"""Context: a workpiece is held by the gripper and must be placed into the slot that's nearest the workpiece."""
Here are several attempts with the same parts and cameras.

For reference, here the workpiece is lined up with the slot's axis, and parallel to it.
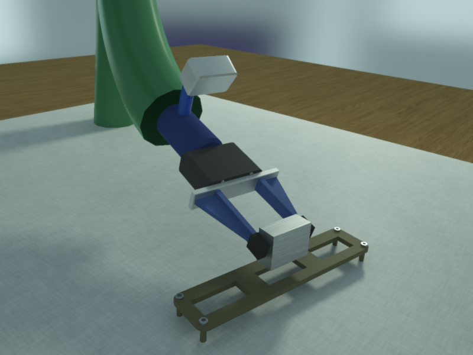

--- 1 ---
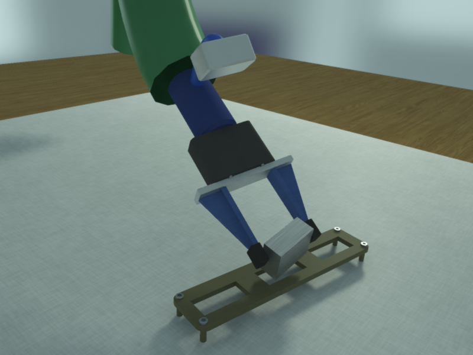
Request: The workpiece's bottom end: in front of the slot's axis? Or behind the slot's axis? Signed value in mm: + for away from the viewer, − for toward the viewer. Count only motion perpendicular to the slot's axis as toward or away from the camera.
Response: 2.3
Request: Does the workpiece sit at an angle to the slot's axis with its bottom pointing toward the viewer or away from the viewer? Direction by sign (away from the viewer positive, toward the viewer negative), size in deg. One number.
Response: 19
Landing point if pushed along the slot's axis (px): [282, 268]
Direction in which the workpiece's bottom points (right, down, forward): [-0.07, 0.73, 0.68]

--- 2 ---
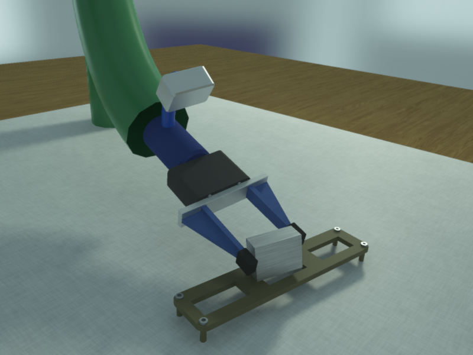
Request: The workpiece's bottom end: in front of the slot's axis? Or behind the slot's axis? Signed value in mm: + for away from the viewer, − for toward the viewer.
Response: -5.1
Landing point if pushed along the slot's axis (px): [275, 272]
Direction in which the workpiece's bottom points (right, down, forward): [0.08, 0.92, 0.39]

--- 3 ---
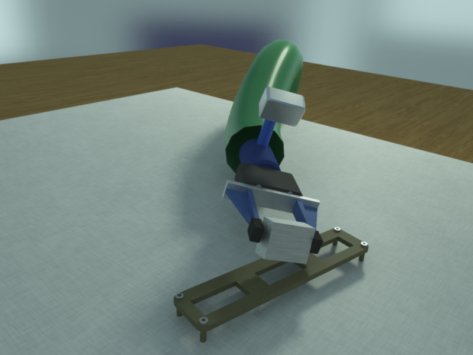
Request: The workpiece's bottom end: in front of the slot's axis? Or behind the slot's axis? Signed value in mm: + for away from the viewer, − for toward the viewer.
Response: 3.8
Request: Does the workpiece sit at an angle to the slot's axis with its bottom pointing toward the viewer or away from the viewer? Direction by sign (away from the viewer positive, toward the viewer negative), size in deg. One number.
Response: -19
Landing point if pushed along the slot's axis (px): [279, 267]
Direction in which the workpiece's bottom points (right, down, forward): [-0.24, 0.97, 0.10]

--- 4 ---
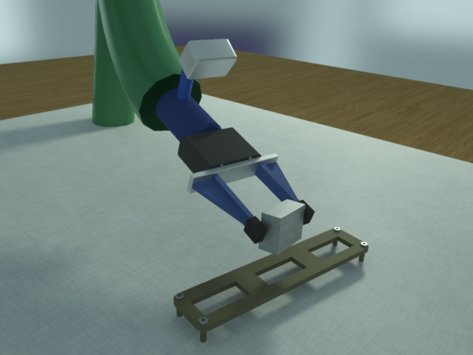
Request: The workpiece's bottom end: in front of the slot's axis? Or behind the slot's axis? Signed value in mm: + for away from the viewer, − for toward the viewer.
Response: 2.9
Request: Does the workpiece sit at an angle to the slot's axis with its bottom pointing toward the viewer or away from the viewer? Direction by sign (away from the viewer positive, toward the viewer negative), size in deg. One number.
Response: -6
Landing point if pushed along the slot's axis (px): [278, 267]
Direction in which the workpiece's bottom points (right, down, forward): [-0.07, 0.95, 0.31]

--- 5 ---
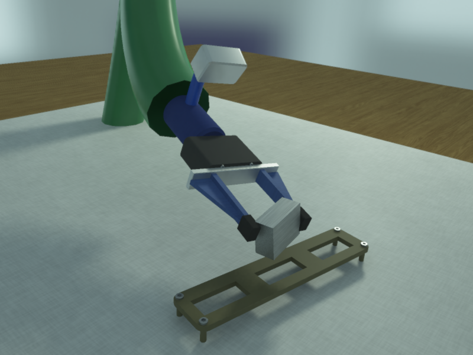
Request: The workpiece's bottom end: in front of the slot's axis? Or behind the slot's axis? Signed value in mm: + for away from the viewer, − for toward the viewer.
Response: 5.1
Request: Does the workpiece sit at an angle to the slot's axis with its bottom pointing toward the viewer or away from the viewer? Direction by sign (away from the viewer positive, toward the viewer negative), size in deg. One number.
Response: 7
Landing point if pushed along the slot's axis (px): [276, 266]
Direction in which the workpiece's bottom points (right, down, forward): [0.06, 0.87, 0.49]

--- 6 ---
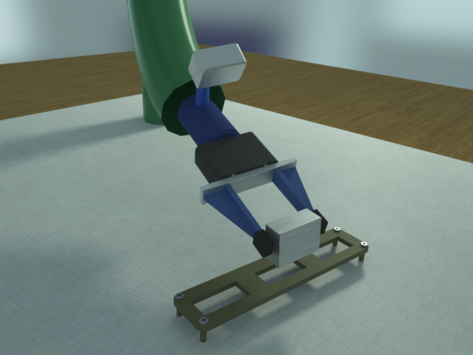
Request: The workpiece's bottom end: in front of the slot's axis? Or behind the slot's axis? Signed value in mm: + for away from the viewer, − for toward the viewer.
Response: -7.3
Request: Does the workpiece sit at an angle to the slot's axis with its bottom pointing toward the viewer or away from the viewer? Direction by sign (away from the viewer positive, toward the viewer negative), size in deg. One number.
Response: 4
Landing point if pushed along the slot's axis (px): [289, 276]
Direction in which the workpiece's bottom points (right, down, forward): [0.03, 0.89, 0.45]

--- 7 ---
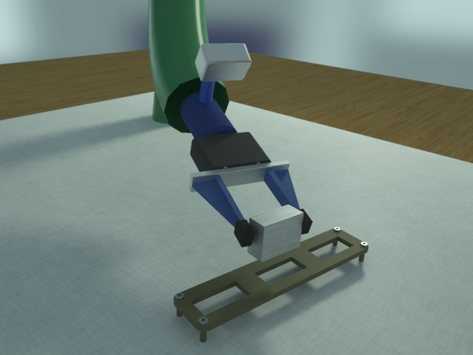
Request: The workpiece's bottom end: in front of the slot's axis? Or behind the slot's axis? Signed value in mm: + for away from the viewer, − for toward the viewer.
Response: -8.0
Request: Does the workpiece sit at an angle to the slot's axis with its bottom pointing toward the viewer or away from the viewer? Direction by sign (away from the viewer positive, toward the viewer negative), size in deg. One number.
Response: -1
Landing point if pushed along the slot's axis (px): [271, 274]
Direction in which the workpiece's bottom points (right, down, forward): [-0.04, 0.92, 0.39]
